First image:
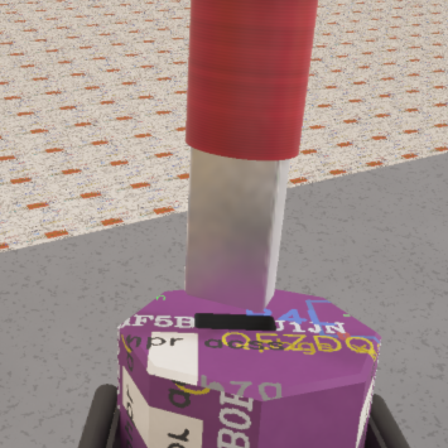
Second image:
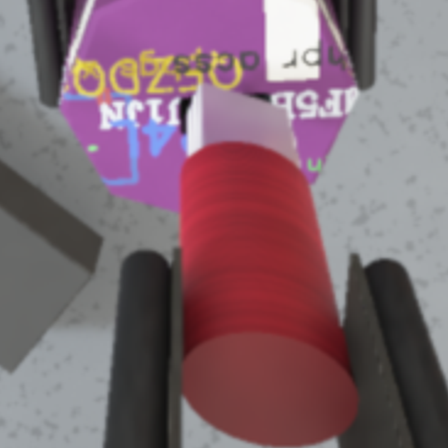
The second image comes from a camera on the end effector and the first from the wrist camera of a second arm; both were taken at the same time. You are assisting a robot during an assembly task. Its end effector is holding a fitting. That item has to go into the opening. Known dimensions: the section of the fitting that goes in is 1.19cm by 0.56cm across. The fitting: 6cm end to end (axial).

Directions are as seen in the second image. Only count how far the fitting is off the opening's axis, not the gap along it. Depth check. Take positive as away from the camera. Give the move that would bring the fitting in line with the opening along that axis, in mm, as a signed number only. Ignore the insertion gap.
+3
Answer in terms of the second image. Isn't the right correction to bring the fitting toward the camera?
No
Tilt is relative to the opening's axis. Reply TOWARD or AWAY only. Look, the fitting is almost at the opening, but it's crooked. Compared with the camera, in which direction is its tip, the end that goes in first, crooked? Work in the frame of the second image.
AWAY
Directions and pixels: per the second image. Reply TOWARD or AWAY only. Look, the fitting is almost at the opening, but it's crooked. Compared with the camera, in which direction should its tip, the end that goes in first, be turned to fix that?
TOWARD
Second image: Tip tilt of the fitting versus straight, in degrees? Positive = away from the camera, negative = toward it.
+8°
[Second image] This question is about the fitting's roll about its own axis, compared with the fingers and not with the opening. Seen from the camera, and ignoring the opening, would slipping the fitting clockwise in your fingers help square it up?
No
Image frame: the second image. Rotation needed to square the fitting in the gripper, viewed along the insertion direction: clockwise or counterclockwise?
Counterclockwise
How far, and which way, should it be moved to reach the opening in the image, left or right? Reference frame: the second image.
2 mm left
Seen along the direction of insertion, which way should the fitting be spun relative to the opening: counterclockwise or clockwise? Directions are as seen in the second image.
It should be spun counterclockwise.
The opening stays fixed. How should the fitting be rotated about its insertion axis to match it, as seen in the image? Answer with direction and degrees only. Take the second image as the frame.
counterclockwise 22 degrees
